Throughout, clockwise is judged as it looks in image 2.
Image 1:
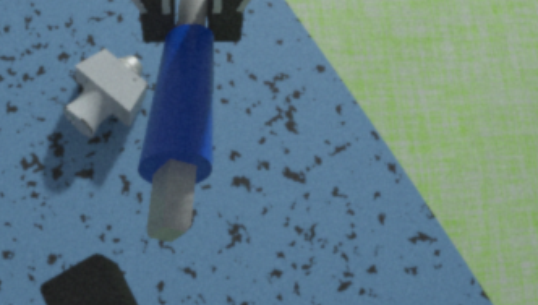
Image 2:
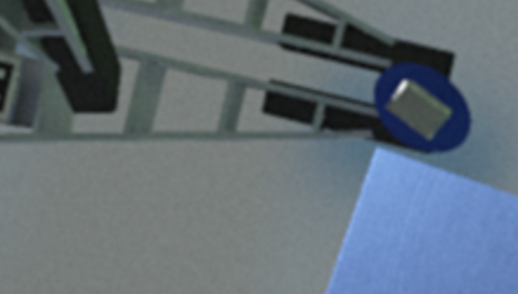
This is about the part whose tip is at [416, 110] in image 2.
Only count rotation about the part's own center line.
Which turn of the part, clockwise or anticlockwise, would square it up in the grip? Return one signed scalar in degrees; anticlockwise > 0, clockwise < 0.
+23.1
